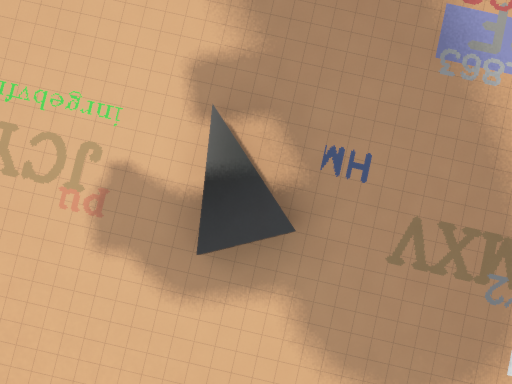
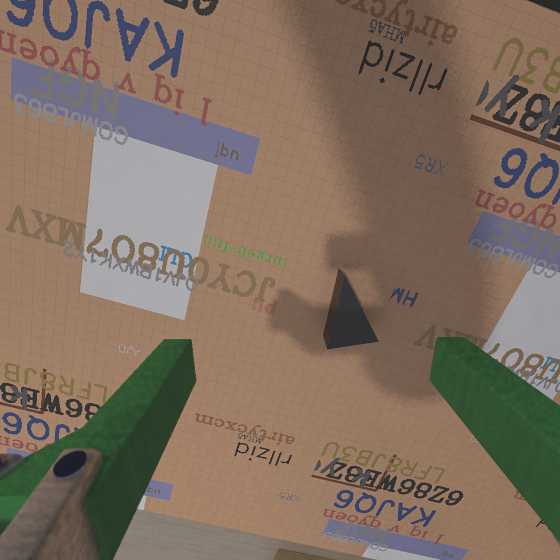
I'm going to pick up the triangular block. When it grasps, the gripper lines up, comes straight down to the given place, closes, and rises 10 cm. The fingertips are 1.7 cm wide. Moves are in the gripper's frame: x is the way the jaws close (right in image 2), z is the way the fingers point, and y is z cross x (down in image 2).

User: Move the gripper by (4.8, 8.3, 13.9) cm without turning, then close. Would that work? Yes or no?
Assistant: No

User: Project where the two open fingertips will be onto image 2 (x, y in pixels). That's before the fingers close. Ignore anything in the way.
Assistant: (302, 353) and (391, 352)

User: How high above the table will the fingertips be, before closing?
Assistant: 1.1 cm

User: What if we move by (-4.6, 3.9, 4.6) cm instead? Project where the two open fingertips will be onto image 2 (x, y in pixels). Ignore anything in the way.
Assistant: (142, 375) and (292, 374)

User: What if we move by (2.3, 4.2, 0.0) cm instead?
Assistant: (264, 455) and (476, 454)

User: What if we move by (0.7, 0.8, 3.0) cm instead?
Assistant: (231, 337) and (411, 336)

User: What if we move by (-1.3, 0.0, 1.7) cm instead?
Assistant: (174, 336) and (376, 335)

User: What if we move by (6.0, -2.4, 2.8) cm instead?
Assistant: (355, 270) and (553, 268)

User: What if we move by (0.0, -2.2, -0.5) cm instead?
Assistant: (181, 306) and (452, 304)

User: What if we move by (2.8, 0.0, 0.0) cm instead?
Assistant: (275, 360) and (514, 359)
